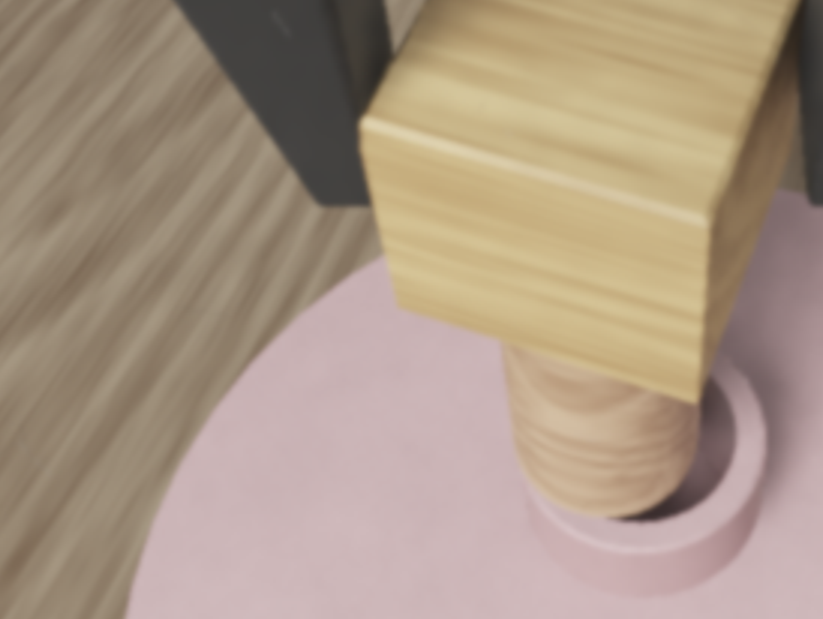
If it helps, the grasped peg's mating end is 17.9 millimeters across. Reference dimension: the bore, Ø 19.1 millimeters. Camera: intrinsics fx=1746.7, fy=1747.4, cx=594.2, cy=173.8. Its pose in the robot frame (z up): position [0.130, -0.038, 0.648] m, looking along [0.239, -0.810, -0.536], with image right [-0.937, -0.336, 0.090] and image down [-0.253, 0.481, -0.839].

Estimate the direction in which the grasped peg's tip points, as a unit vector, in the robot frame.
[0.04, -0.41, -0.91]
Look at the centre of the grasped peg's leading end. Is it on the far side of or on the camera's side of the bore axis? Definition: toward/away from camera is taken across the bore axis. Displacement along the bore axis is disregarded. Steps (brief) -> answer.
Tip at (605, 438), bore at (640, 433)
Gap along the axis ≈ 2.9 mm
Pushed straight in, it lands at (606, 451)
Its miss has a component of 15.0 px towards the camera
Scale that way ≈ 9.16 px/mm
Offset = 15.0 / 9.16 = 1.6 mm
Answer: camera's side
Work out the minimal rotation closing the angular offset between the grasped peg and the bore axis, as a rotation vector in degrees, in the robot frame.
[0, 2, -1]
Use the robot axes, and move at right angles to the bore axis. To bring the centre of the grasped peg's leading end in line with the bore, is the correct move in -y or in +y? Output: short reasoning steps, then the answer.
Move right ≈ 3.5 mm, along [-0.91, -0.37, 0.16]
Move away from the camera ≈ 1.6 mm, along [0.41, -0.84, 0.37]
y: 3.5 × -0.37 + 1.6 × -0.84 = -2.6 mm
Answer: -y
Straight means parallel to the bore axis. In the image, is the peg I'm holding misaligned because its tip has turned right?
No
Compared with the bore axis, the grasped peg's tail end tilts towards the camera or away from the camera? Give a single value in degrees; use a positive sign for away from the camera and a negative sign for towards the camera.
-1
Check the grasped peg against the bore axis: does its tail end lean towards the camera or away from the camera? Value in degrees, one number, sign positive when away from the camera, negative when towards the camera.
-1
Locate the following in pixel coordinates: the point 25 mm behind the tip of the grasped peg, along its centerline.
(601, 310)
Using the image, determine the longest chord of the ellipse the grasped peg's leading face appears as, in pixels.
146
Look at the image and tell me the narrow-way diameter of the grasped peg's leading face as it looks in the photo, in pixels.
132
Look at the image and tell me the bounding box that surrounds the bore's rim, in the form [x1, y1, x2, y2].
[544, 349, 736, 523]
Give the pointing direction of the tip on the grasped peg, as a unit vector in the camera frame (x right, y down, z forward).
[0.02, 0.56, 0.83]
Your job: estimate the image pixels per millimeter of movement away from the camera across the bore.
9.1
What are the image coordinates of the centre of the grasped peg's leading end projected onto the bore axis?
(639, 420)
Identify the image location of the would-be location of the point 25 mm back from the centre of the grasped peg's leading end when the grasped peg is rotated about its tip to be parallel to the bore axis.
(591, 305)
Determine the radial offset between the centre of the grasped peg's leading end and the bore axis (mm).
3.8
